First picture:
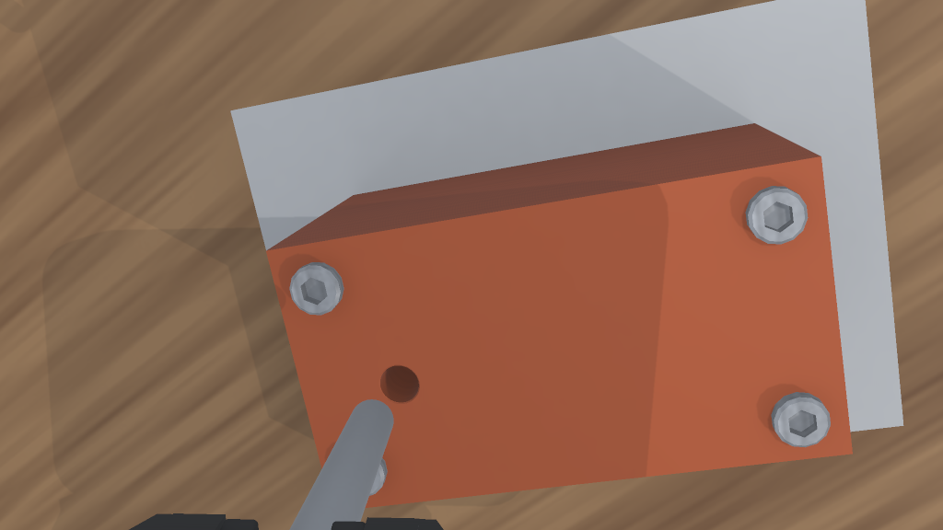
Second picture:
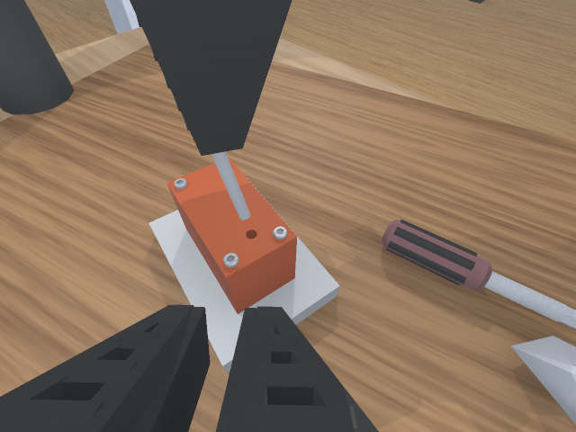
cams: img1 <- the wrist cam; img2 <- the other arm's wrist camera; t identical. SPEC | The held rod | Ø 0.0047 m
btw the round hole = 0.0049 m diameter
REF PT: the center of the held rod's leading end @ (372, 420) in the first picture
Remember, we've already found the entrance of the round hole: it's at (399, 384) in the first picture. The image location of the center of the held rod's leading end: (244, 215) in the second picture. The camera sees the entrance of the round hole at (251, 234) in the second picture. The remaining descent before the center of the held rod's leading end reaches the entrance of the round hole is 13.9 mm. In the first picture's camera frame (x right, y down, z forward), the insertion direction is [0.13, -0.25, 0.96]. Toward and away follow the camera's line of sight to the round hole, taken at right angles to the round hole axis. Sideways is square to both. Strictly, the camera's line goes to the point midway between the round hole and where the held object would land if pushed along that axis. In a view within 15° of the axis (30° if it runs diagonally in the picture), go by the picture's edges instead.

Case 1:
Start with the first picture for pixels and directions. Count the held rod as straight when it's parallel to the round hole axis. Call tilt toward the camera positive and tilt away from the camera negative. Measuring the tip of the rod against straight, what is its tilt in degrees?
-11°
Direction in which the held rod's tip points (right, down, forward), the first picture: [0.01, -0.10, 0.99]
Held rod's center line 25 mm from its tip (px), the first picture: (333, 509)
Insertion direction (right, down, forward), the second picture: [-0.01, 0.62, 0.78]
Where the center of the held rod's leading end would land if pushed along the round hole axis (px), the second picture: (248, 235)
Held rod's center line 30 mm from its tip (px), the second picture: (220, 157)

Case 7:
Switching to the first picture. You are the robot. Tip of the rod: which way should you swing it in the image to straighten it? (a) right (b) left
a

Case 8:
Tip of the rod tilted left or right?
Left
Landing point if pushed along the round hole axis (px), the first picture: (399, 373)
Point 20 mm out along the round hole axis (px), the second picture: (247, 205)
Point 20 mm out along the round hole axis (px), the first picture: (357, 459)

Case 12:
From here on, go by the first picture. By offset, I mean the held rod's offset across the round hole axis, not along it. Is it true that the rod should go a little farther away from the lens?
Yes

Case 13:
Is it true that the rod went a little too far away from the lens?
No

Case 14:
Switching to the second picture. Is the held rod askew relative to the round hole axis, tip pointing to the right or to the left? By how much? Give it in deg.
Right, 10 degrees
